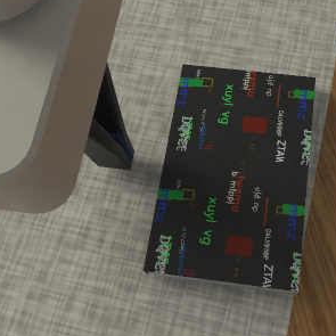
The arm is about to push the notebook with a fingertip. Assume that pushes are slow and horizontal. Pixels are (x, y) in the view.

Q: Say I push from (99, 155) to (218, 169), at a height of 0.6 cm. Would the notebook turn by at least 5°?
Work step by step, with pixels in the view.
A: In the view, it goes mostly right.
The center of mass is at (235, 170).
The push's line passes through the center of mass.
Pushing right, through the center of mass, slides it with almost no turn.
Answer: No.
